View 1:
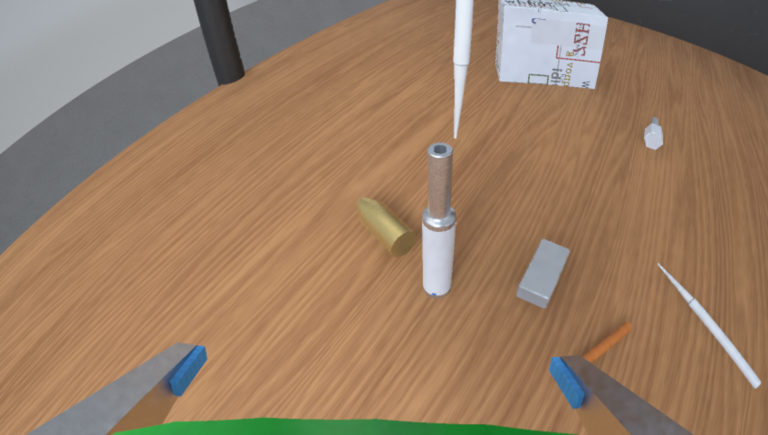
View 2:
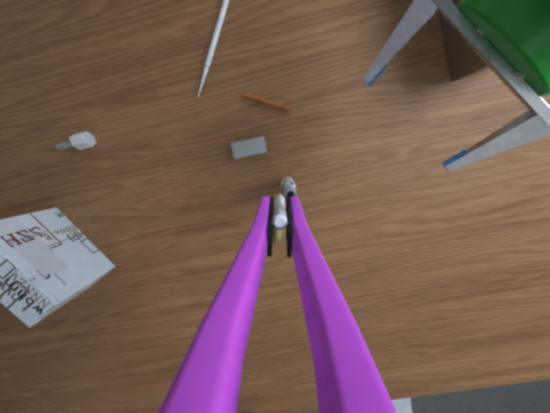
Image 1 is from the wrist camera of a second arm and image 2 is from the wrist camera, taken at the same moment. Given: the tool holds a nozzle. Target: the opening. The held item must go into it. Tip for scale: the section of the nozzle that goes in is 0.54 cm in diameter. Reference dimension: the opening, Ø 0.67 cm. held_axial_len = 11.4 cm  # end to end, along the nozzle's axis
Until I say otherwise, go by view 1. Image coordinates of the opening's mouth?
[440, 149]

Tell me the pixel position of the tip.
[455, 137]

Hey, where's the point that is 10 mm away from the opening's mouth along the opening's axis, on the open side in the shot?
[440, 130]

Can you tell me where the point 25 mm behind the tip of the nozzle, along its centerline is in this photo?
[459, 88]

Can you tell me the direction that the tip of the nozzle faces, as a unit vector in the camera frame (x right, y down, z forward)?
[0.04, 0.67, 0.74]

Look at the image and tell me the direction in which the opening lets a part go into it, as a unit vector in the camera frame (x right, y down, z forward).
[0.08, 0.70, 0.71]

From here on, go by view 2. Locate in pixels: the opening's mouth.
[290, 195]

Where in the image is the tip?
[280, 194]

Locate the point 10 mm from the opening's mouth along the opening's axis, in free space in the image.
[290, 196]

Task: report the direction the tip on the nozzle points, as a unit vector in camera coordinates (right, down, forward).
[0.02, -0.15, 0.99]

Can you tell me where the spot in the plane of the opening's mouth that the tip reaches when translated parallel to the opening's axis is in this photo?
[280, 194]

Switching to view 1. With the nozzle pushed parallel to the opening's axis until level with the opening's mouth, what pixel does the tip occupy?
[455, 140]

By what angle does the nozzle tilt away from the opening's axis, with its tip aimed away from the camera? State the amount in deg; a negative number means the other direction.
2

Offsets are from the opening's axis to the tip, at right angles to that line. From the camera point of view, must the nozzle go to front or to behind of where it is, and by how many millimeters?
To front, 7 mm

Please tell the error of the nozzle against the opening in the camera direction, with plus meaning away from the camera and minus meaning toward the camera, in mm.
+7 mm

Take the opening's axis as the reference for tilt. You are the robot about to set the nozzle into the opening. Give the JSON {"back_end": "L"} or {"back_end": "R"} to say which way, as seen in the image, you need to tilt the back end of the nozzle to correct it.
{"back_end": "L"}

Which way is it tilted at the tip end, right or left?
left

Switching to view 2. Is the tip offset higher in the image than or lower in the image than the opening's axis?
higher

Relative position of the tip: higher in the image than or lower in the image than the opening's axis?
higher
